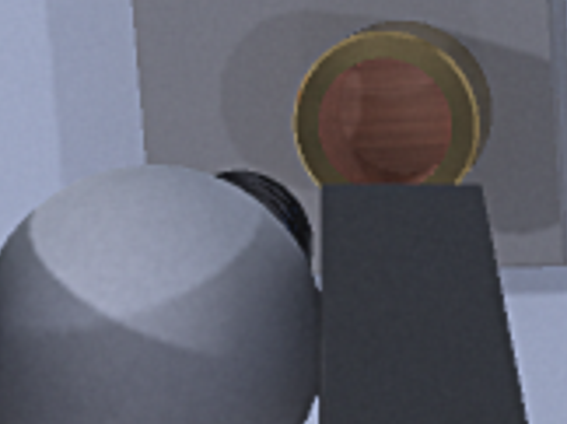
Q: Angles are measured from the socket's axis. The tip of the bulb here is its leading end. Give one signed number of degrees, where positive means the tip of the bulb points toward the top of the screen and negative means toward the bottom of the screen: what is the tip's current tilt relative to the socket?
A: 4

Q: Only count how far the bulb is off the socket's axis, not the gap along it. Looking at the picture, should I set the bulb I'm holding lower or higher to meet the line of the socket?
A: higher

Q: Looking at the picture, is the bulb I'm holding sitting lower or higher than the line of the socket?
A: lower

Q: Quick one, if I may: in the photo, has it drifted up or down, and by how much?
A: Down, 4 mm

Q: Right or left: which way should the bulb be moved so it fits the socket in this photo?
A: right
